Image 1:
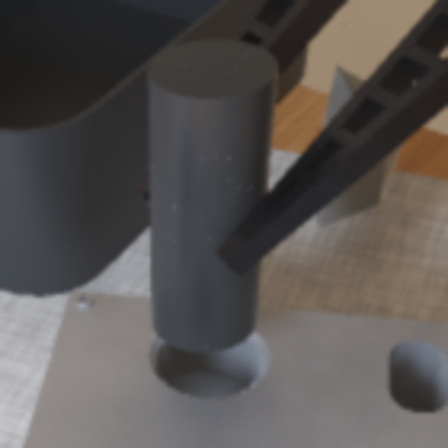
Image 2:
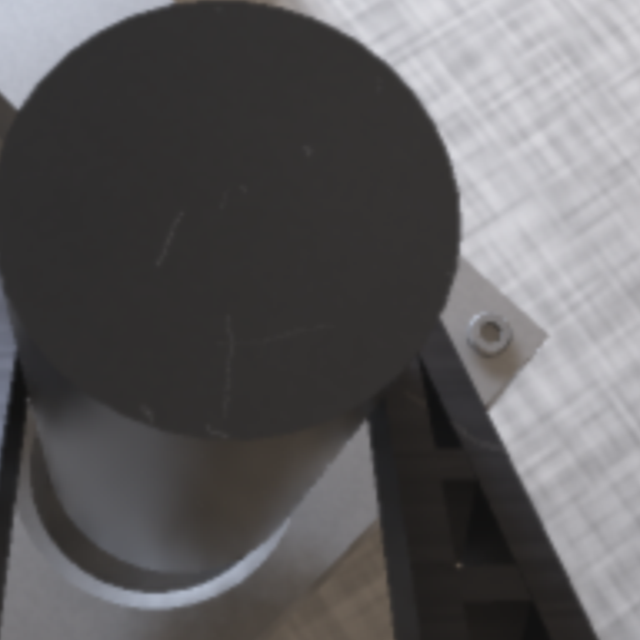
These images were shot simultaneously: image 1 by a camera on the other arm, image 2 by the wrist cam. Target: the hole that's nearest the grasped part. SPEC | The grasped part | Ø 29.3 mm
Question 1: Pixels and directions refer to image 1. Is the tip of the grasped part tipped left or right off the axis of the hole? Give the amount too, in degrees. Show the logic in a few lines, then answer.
Tip at (203, 318)
50 mm back along its center line: (209, 156)
If it were straight, that would be at (213, 162)
The difference has a component of 4.9 px left
At about 4.18 px/mm, that's 4.9 / 4.18 = 1.2 mm
Its top leans asin(1.2 / 50) = 1° that way, so its tip points right
Answer: Right, 1 degree

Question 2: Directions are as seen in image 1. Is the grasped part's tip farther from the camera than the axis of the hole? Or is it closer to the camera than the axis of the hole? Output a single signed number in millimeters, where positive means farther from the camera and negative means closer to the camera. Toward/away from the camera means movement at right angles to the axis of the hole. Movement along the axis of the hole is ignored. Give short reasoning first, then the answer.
Tip at (203, 318), hole at (209, 355)
Gap along the axis ≈ 12.2 mm
Pushed straight in, it lands at (201, 350)
Its miss has a component of 4.8 px farther from the camera
Scale that way ≈ 2.42 px/mm
Offset = 4.8 / 2.42 = 2.0 mm
Answer: 2.0

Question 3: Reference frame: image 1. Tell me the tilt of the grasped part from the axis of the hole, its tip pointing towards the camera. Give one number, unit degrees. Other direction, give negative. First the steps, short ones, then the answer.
If it were straight, the grasped part would be seen about 48° from end-on
It's seen about 51° from end-on
Its top leans 51 - 48 = 3° farther from the camera, so its tip points closer to the camera
Answer: 3

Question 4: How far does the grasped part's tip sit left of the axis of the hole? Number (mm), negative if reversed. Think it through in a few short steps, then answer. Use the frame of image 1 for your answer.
Tip at (203, 318), hole at (209, 355)
Gap along the axis ≈ 12.2 mm
Pushed straight in, it lands at (201, 350)
Its miss has a component of 7.7 px left
Scale that way ≈ 3.54 px/mm
Offset = 7.7 / 3.54 = 2.2 mm
Answer: 2.2
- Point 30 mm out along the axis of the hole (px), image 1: (215, 273)
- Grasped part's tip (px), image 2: (178, 440)
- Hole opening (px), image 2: (155, 465)
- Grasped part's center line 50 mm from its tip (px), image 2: (206, 311)
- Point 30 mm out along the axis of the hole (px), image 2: (146, 404)
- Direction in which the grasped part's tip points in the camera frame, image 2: [-0.05, 0.36, 0.93]
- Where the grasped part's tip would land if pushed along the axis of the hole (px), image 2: (180, 462)

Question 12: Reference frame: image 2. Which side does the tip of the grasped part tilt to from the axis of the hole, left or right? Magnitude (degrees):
Left, 3 degrees

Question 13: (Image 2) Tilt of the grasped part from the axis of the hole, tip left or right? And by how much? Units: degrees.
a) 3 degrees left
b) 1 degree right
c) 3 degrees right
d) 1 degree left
a
